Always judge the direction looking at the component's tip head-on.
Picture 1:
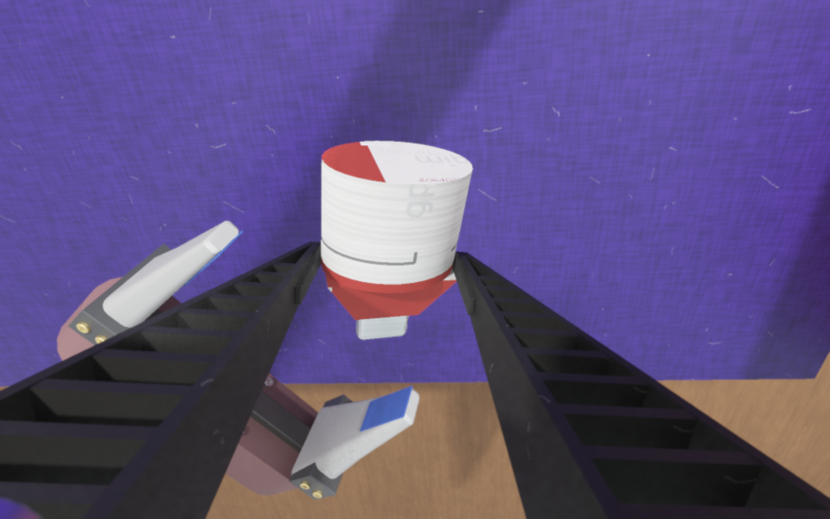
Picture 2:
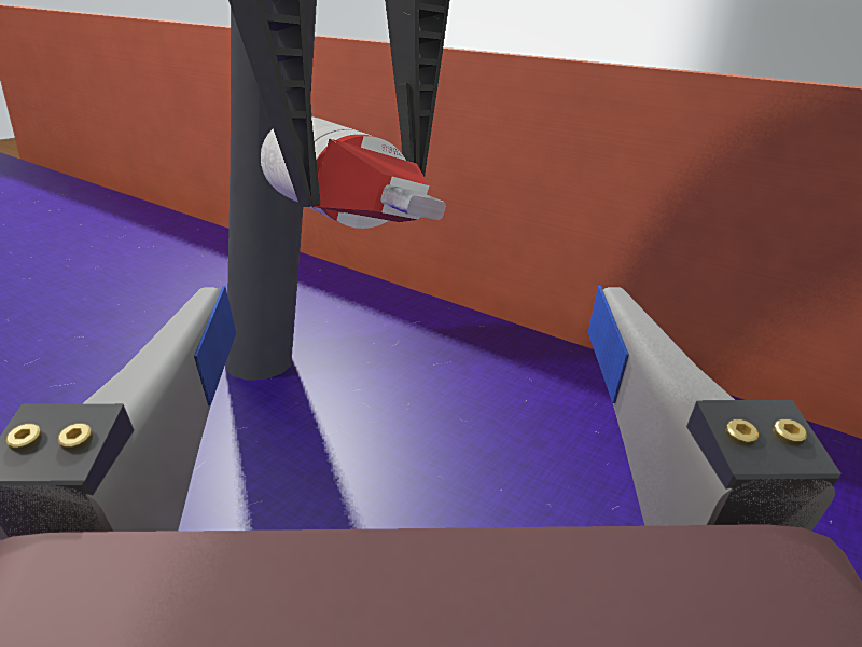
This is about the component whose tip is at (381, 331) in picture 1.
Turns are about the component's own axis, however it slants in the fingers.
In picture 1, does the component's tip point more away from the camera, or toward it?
away
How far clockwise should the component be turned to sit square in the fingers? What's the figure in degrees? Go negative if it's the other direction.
-14
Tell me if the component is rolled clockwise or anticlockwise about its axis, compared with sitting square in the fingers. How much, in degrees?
14° clockwise
